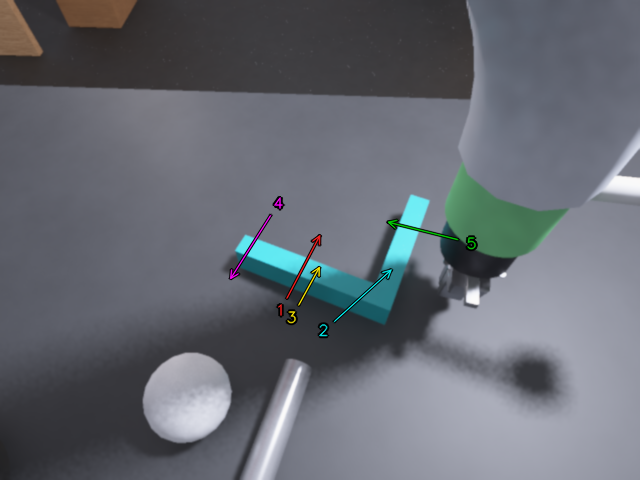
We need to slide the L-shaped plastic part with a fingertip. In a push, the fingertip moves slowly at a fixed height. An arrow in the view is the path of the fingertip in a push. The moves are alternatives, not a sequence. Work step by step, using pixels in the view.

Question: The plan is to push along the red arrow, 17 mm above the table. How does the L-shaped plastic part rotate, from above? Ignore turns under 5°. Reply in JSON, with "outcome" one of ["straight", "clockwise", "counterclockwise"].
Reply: Center of mass: (352, 265)
Path: (286, 298) to (319, 235)
Looking along the push, its line passes 37 mm left of the center of mass.
Pushing on the left turns it clockwise.
Answer: {"outcome": "clockwise"}

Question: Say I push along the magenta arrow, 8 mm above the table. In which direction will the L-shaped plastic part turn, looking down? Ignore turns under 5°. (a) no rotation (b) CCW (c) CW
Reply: Center of mass: (352, 265)
Path: (270, 215) to (230, 278)
Looking along the push, its line passes 91 mm right of the center of mass.
Pushing on the right turns it counterclockwise.
Answer: b

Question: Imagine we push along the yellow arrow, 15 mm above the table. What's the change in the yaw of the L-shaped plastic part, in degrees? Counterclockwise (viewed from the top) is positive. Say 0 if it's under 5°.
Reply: Center of mass: (352, 265)
Path: (298, 305) to (319, 267)
Looking along the push, its line passes 24 mm left of the center of mass.
Pushing on the left turns it clockwise.
Answer: -11
